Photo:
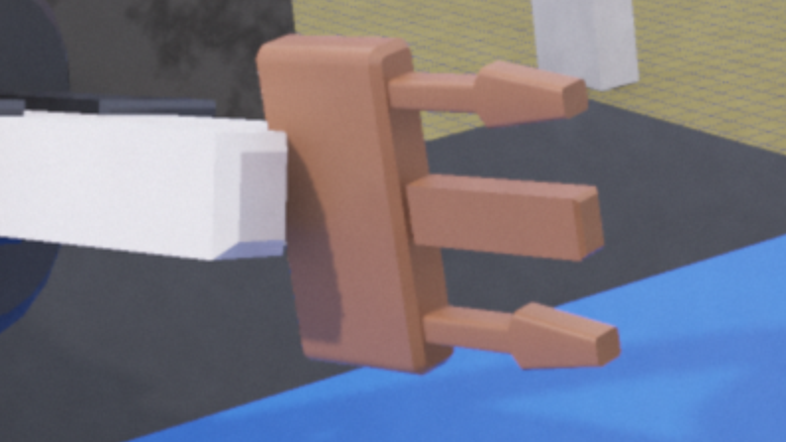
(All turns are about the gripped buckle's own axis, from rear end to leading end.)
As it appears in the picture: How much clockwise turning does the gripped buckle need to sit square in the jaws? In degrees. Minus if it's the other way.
16
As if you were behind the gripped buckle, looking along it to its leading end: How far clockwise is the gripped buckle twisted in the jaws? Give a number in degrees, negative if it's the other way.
16
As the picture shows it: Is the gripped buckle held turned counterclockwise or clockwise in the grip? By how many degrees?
16 deg counterclockwise
